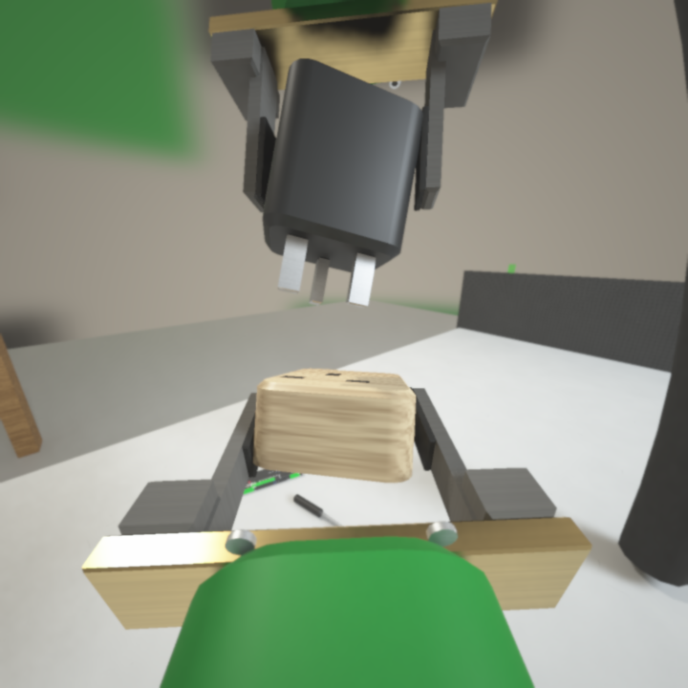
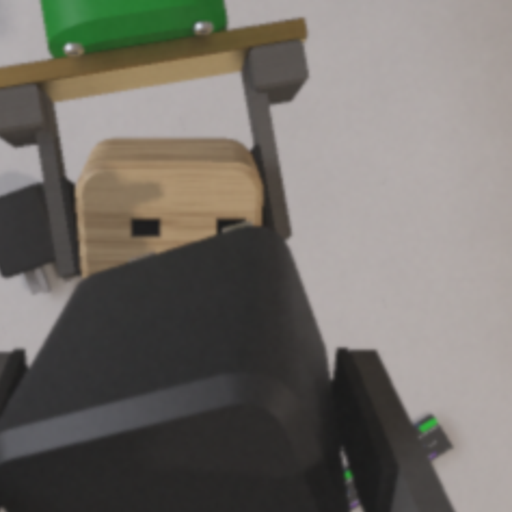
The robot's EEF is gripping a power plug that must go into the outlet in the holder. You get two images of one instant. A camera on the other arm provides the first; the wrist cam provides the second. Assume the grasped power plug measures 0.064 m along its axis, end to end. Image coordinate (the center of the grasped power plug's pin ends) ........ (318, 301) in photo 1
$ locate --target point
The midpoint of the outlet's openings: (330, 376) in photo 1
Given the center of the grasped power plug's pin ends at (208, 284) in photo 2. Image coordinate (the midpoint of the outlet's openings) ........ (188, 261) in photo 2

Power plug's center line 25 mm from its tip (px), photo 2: (196, 349)
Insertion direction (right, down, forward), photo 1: [-0.05, 1.00, -0.02]
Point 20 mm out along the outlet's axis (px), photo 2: (189, 299)
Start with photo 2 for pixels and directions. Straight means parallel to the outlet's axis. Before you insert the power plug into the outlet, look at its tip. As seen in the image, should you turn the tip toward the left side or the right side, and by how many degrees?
The left side, 7 degrees
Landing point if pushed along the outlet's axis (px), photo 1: (314, 377)
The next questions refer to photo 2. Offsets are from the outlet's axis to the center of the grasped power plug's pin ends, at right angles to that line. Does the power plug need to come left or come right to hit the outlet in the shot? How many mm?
Left, 4.4 mm
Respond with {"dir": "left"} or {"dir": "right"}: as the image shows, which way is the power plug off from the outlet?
{"dir": "right"}
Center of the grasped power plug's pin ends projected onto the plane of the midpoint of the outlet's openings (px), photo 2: (204, 234)
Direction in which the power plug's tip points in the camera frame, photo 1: [-0.17, 0.99, 0.00]
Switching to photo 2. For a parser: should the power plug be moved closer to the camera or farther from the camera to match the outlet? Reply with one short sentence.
It should be moved farther from the camera.
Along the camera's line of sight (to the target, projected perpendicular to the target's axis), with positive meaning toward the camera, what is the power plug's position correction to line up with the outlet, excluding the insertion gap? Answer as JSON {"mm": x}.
{"mm": -7.4}
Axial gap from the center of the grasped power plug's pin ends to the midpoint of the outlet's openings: 26.4 mm
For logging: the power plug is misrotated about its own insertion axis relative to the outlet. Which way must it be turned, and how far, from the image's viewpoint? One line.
clockwise 22 degrees
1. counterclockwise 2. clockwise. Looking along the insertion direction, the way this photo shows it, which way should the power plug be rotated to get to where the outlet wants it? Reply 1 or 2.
2
